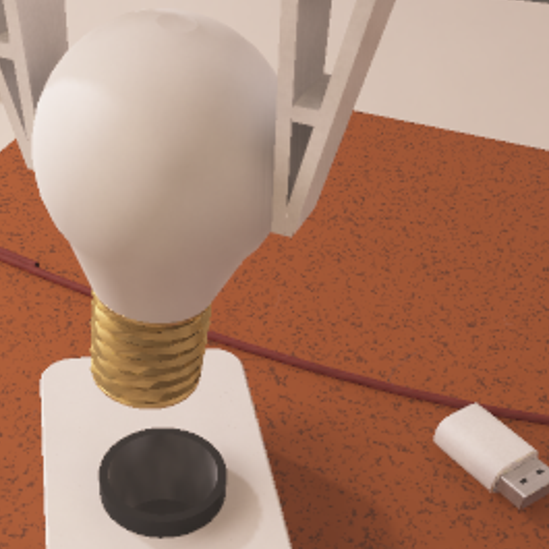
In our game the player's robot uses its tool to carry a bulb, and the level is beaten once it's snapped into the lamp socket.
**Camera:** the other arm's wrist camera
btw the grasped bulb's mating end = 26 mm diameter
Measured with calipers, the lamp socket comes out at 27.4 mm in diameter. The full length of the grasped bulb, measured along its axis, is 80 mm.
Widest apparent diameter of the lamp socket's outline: 110 px
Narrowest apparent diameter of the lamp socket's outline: 80 px
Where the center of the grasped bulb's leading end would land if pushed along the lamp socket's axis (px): (147,459)
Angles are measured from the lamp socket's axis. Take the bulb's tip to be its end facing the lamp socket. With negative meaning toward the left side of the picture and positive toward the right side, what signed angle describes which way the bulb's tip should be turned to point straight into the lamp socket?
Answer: +5°
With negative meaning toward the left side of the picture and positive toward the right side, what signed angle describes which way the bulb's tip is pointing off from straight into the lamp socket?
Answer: -5°
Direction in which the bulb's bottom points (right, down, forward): [-0.11, 0.66, 0.74]
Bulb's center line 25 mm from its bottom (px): (153,286)
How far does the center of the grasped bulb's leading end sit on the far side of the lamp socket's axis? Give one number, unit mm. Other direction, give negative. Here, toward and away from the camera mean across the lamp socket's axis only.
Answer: 4.4
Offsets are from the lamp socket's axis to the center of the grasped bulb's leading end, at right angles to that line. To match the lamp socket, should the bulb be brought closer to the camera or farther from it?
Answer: Closer
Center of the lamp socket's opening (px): (162,472)
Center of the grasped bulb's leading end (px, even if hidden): (145,372)
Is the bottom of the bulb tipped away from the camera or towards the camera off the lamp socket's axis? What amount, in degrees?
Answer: 2° away
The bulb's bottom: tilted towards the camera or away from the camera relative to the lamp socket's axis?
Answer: Away
